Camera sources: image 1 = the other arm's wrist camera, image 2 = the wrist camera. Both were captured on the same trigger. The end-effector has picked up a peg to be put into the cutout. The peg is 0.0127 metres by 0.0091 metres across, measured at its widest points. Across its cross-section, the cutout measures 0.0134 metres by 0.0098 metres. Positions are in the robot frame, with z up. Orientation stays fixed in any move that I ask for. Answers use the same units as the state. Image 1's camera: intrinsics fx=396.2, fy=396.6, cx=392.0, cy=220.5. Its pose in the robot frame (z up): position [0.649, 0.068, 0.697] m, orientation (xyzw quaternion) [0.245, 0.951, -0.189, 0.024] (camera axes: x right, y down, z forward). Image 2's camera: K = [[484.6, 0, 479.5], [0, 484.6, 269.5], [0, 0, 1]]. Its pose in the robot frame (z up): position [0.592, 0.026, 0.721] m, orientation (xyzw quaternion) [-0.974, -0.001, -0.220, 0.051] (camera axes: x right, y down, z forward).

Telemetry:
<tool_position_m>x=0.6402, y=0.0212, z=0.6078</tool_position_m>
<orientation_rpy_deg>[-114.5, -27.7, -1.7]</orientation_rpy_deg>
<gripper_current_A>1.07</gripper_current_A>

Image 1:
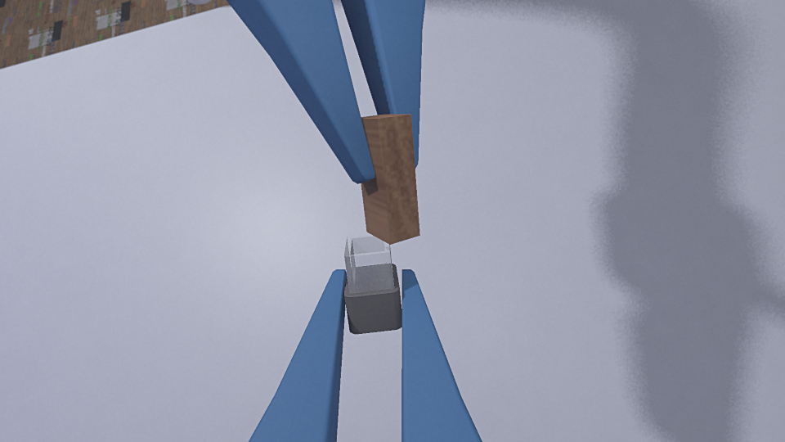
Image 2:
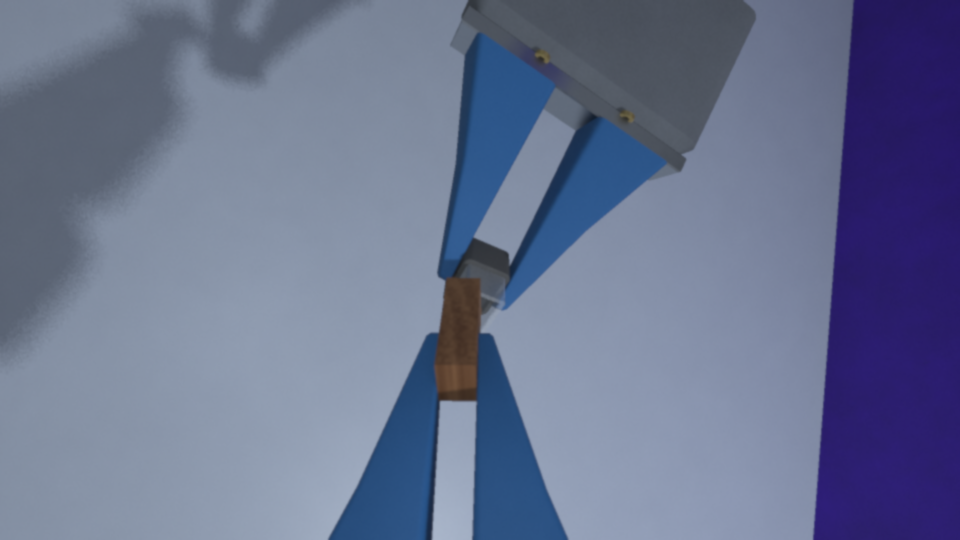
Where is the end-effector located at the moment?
x=0.6402, y=0.0212, z=0.6078
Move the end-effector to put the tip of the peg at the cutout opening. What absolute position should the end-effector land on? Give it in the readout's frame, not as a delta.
x=0.6477, y=0.0165, z=0.5977
